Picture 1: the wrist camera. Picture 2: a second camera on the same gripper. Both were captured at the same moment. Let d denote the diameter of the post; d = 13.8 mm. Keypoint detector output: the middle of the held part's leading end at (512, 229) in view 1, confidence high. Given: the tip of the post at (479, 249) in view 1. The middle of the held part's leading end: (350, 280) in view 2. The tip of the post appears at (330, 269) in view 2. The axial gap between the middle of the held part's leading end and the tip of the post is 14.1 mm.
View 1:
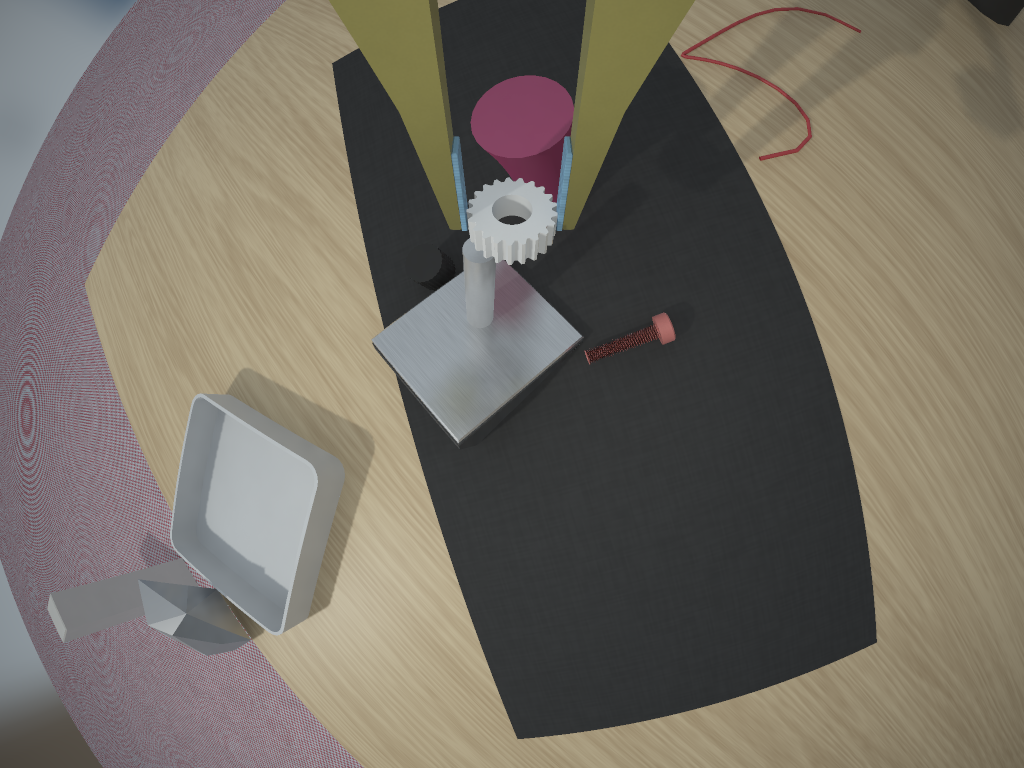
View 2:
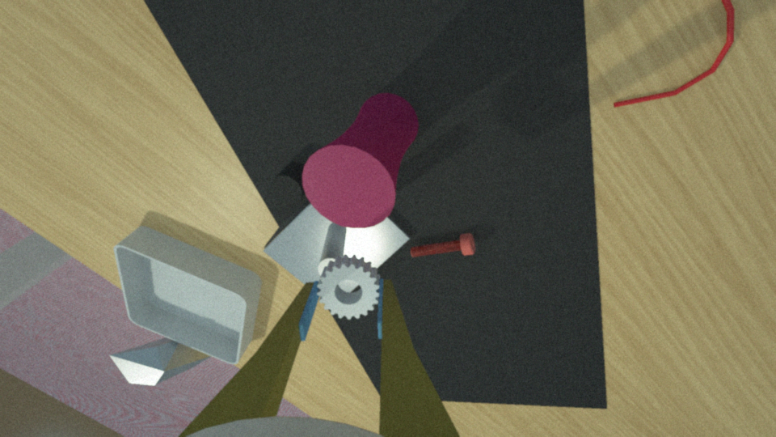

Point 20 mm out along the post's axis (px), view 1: (479, 218)
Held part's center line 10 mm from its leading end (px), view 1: (512, 213)
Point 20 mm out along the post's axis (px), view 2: (326, 287)
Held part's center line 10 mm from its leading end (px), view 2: (348, 290)
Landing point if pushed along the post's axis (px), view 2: (351, 268)
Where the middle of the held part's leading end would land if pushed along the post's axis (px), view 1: (510, 250)
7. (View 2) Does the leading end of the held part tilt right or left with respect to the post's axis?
Right
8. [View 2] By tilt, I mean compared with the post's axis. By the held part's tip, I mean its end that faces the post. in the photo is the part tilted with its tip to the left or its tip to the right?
right
